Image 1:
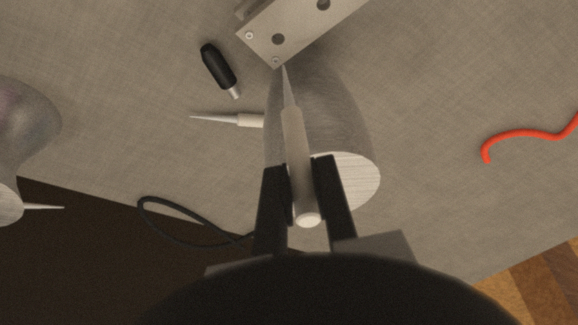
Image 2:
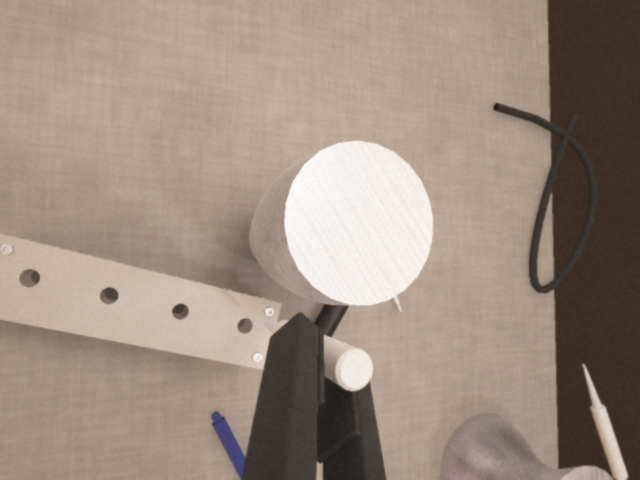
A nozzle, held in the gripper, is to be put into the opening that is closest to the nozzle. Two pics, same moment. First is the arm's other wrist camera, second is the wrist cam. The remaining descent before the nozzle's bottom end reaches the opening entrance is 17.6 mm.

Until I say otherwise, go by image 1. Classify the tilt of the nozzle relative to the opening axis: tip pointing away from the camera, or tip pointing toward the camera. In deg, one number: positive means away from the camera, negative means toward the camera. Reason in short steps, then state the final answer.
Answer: If it were straight, the nozzle would be seen about 37° from end-on
It's seen about 37° from end-on
Its rear end leans 37 - 37 = 0°
=> 0
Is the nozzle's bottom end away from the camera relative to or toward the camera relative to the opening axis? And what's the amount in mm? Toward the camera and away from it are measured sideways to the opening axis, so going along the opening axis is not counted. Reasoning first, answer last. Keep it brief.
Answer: Image 1: tip at [283, 65], opening at [278, 39]
Image 2: tip at [260, 321], opening at [245, 326]
Let g be the gap along the axis, d the offset away from image 1's camera, and s the offset to the right in image 1
s ≈ 0.5 mm
In image 1 it looks 14.2 mm out along the axis: 0.55 g + 0.83 d = 14.2
In image 2 it looks -5.4 mm across the axis (down is positive): -0.98 d - 0.21 s = -5.4
Solving: g = 17.7 mm, d = 5.4 mm
=> away, 5.4 mm
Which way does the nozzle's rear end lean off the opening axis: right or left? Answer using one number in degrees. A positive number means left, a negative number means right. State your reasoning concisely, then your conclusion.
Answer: Tip at [283, 65]
50 mm back along its center line: [293, 129]
If it were straight, that would be at [293, 129]
The difference has a component of 0.0 px left
At about 2.1 px/mm, that's 0.0 / 2.1 = 0.0 mm
Its rear end leans asin(0.0 / 50) = 0° that way
=> 0
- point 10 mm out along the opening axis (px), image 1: [279, 49]
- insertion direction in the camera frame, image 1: [-0.11, -0.76, 0.64]
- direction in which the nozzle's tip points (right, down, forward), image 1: [-0.11, -0.76, 0.64]
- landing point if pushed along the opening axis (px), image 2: [252, 317]
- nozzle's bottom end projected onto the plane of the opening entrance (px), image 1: [280, 47]
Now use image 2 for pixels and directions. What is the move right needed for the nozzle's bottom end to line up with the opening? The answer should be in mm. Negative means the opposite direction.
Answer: -3.6
